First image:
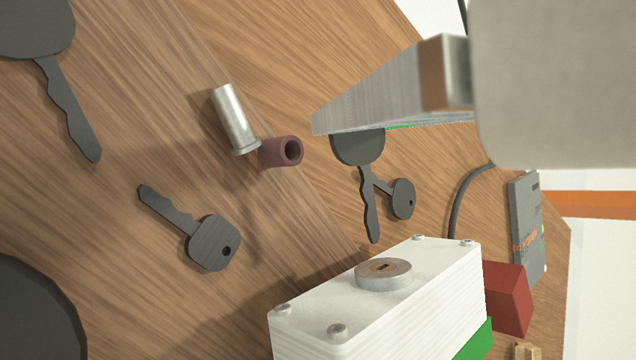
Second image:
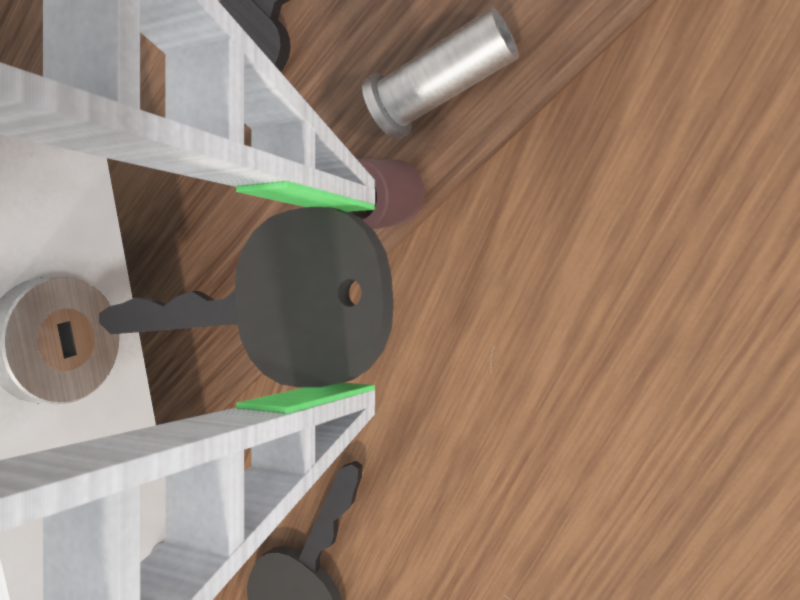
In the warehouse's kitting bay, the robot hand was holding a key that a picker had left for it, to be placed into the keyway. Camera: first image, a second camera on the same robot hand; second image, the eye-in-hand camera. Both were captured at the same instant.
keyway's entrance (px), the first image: (382, 267)
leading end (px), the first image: (374, 243)
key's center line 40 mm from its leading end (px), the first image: (360, 148)
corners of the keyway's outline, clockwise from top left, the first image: (375, 269), (384, 263), (390, 264), (380, 270)
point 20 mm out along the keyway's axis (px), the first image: (377, 221)
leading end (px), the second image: (104, 318)
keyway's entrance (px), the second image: (66, 339)
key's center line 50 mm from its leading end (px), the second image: (327, 295)
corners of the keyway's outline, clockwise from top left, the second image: (56, 324), (70, 320), (76, 355), (63, 359)
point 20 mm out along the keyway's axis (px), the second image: (139, 339)
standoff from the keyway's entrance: 12 mm
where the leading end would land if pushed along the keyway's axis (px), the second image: (62, 319)
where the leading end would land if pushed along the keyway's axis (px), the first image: (377, 270)

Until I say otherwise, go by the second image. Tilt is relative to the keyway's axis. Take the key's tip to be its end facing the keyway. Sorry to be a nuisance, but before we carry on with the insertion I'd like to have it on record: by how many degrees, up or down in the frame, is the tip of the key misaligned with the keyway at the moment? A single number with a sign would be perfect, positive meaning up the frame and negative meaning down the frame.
-3°

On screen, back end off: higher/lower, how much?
Higher, 3°

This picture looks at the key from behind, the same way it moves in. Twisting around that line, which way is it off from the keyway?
Clockwise.

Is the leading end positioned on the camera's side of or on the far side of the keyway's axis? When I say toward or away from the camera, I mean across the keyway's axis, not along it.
camera's side

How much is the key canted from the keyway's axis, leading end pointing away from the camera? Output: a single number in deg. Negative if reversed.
1

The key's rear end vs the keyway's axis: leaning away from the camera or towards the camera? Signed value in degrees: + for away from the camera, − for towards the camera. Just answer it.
-1

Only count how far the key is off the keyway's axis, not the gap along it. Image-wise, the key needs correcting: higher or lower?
Lower

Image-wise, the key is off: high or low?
High
